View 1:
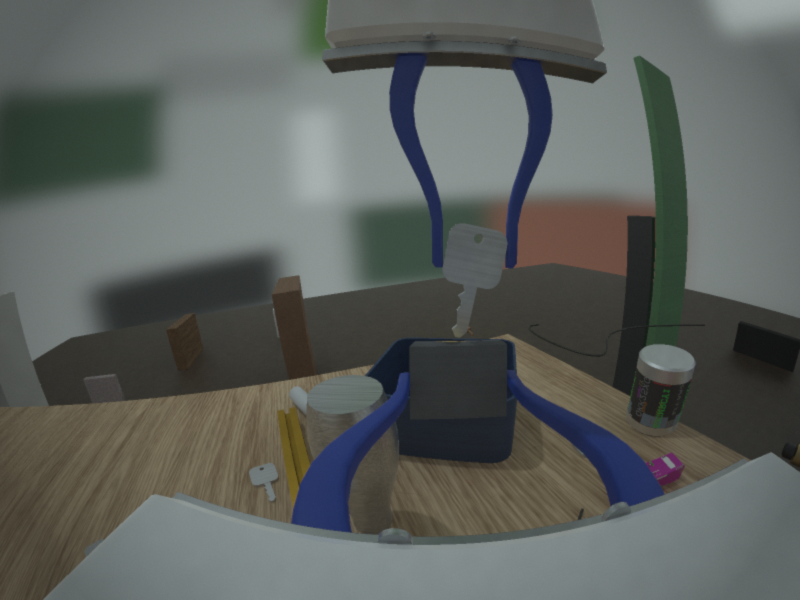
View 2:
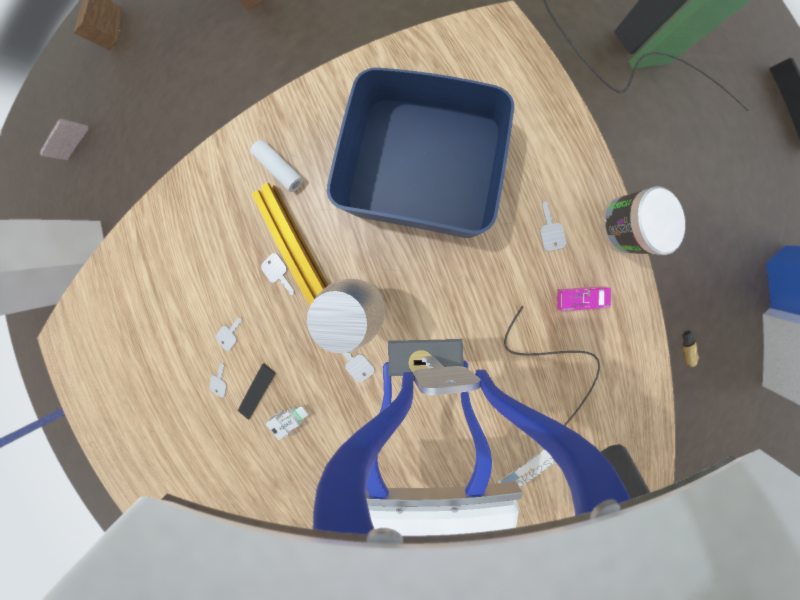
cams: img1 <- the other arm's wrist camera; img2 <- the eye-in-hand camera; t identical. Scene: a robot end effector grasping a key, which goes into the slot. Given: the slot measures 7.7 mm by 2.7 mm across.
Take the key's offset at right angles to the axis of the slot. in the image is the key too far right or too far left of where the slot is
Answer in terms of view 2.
too far right
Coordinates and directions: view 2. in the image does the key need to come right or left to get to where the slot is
left
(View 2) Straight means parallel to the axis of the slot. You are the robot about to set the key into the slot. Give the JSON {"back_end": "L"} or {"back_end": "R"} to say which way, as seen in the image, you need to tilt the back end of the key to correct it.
{"back_end": "L"}
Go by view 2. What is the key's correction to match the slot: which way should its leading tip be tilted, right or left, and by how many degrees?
Right, 12.3 degrees
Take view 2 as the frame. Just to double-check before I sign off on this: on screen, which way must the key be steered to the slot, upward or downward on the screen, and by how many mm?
Downward, 2 mm
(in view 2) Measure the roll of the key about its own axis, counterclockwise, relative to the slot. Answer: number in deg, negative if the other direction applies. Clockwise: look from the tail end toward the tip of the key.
1.5
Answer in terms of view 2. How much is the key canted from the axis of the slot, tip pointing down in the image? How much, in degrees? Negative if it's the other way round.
-17.1
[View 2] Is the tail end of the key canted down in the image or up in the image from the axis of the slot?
Down
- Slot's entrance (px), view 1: (451, 341)
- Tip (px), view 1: (457, 336)
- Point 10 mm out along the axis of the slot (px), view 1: (450, 317)
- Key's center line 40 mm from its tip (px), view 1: (477, 243)
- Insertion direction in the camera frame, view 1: [0.01, 0.99, -0.12]
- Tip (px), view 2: (426, 357)
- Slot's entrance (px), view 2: (421, 362)
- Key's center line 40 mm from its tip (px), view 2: (449, 383)
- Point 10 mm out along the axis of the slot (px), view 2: (420, 362)
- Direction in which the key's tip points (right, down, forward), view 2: [-0.16, -0.08, 0.98]
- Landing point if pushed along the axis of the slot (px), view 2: (426, 357)
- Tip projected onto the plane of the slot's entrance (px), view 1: (457, 341)
